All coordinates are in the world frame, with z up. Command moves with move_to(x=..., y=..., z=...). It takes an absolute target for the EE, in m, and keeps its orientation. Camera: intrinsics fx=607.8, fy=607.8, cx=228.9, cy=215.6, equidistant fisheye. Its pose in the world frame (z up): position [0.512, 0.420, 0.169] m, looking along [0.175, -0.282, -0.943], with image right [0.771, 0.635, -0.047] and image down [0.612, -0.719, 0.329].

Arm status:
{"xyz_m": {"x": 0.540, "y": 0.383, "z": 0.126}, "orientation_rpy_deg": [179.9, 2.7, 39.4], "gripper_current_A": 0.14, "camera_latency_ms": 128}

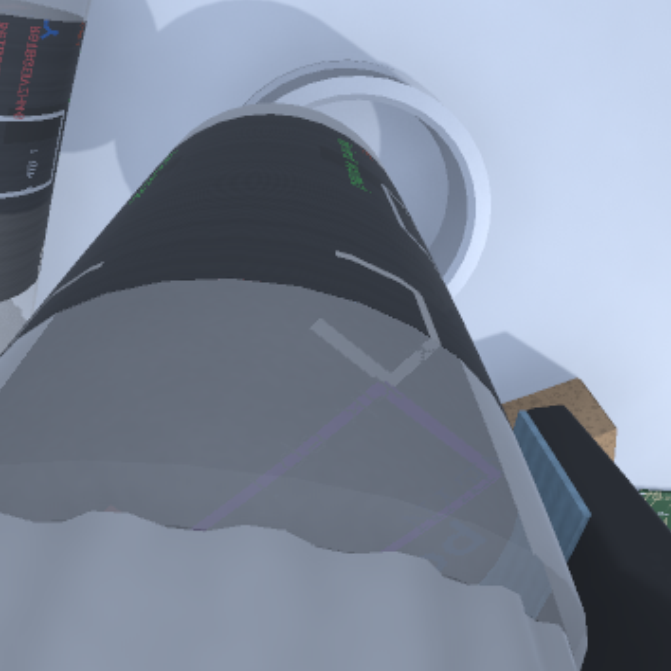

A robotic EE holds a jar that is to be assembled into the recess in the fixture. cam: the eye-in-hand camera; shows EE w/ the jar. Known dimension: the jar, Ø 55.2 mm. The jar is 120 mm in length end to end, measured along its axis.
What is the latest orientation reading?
[179.9, 2.7, 39.4]
